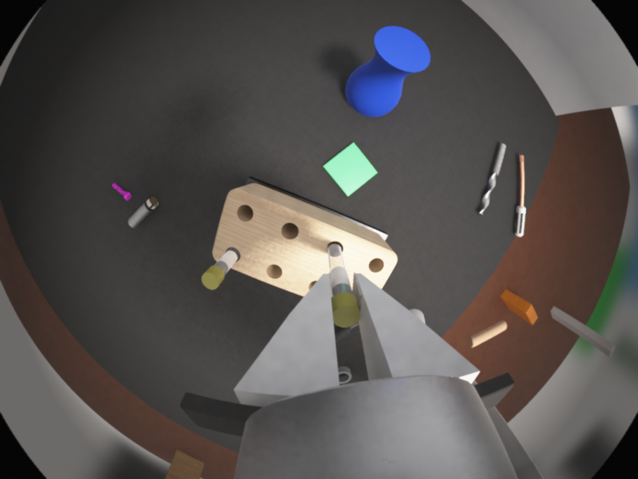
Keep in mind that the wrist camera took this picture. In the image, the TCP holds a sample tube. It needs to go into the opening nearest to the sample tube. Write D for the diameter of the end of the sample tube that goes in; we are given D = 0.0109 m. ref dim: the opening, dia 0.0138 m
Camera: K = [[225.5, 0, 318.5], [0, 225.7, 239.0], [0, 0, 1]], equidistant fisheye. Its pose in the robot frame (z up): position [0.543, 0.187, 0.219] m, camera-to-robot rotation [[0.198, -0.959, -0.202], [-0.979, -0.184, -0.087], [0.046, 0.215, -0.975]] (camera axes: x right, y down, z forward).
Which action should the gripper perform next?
It's lined up and straight, so push it straight in.
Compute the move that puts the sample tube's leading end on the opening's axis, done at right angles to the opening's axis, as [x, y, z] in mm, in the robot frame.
[0.1, -0.7, 0.0]
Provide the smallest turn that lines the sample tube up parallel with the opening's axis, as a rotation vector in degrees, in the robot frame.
[0, 0, 0]
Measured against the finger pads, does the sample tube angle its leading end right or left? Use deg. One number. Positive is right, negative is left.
0
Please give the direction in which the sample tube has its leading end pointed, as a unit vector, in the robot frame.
[0.12, -0.02, -0.99]
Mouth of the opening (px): (334, 249)
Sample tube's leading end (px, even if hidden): (334, 250)
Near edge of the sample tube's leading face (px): (333, 244)
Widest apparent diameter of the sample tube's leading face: 12 px
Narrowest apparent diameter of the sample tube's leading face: 11 px
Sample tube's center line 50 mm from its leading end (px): (339, 280)
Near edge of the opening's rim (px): (333, 241)
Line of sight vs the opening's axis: 22°
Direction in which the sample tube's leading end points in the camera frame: [0.00, -0.32, 0.95]
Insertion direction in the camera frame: [0.00, -0.32, 0.95]
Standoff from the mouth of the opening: 1.9 mm
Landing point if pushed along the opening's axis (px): (334, 249)
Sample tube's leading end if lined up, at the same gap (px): (335, 250)
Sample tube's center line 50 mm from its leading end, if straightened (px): (339, 280)
